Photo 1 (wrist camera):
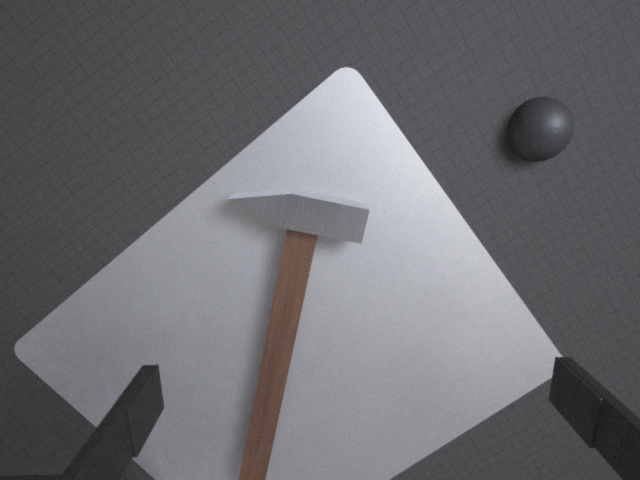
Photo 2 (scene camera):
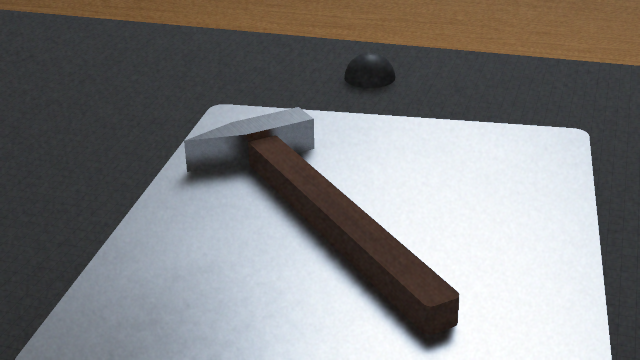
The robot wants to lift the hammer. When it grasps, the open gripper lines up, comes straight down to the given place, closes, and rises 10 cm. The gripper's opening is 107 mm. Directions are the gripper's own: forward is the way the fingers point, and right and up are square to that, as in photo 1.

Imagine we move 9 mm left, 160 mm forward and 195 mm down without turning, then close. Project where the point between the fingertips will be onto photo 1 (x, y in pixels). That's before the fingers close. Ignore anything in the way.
(324, 474)

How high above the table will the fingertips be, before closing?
12 mm

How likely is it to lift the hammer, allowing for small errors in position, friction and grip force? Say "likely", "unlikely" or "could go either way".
unlikely
